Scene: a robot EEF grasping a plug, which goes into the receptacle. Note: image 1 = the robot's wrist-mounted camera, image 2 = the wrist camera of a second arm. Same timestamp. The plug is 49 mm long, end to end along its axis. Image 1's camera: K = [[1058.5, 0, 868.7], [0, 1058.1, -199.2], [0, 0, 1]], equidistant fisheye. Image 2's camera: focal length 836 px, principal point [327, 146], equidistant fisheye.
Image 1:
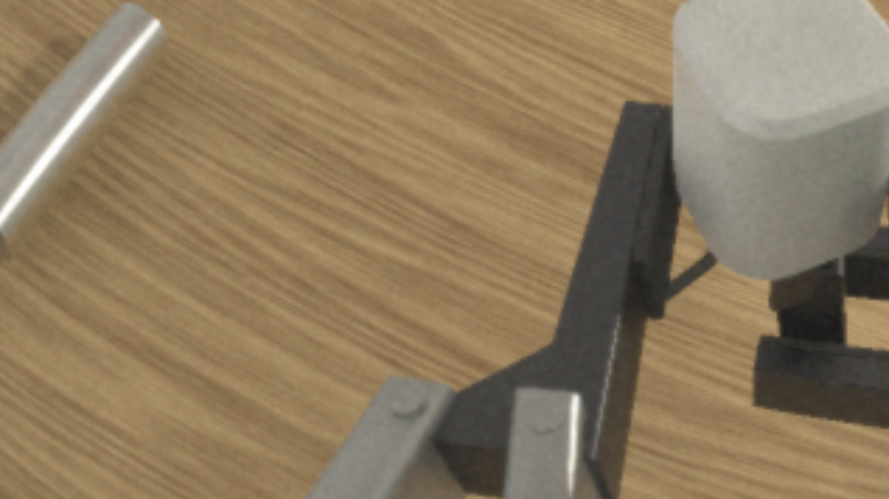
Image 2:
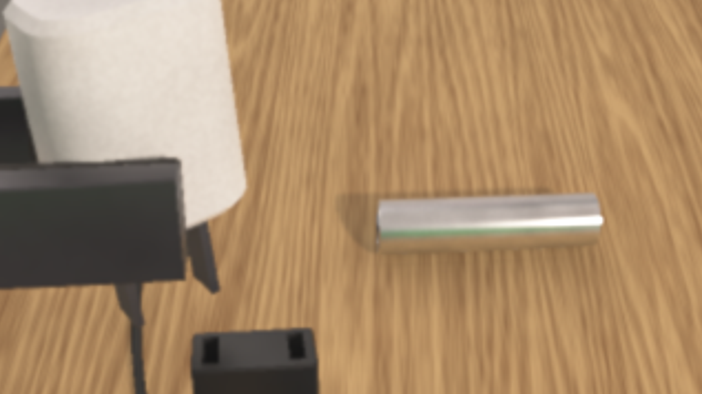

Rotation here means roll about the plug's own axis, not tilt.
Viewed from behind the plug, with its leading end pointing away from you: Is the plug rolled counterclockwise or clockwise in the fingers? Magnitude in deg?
counterclockwise, 30 degrees
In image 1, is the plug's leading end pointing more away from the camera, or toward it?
away
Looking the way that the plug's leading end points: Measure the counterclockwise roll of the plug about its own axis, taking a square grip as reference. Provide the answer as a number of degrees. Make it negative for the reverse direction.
30
